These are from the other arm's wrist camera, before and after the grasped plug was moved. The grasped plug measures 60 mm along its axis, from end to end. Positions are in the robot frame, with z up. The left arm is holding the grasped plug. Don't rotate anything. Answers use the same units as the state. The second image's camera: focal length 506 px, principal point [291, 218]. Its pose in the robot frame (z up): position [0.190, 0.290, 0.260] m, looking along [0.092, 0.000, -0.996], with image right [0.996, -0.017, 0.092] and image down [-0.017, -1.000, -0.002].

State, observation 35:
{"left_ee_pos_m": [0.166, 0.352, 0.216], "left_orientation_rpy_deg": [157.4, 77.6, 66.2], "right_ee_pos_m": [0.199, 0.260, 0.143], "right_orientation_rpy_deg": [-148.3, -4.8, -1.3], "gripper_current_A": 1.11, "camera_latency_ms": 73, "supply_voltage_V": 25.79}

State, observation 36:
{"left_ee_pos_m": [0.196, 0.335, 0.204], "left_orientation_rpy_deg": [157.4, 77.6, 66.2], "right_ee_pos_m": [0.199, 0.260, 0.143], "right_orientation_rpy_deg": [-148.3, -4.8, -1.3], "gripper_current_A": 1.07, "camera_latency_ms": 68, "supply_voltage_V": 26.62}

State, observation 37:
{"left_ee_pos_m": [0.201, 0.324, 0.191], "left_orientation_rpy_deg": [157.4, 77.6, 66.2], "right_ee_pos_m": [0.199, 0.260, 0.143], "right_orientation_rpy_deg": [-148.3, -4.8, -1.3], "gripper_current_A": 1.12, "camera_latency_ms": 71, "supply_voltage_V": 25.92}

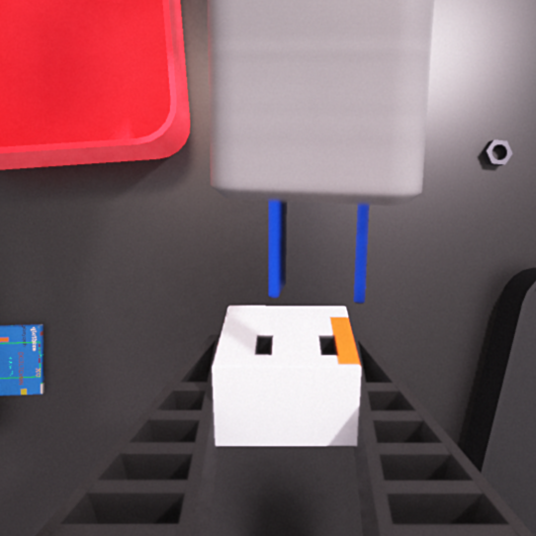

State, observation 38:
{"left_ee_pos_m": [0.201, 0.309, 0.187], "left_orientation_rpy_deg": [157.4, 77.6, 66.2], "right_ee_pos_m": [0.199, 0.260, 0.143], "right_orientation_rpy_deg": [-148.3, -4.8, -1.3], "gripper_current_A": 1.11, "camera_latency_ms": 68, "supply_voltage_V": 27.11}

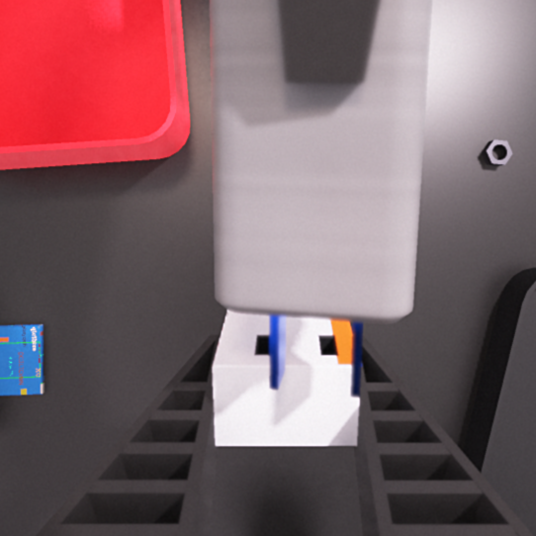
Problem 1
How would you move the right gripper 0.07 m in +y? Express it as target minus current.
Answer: [0.000, 0.070, 0.000]
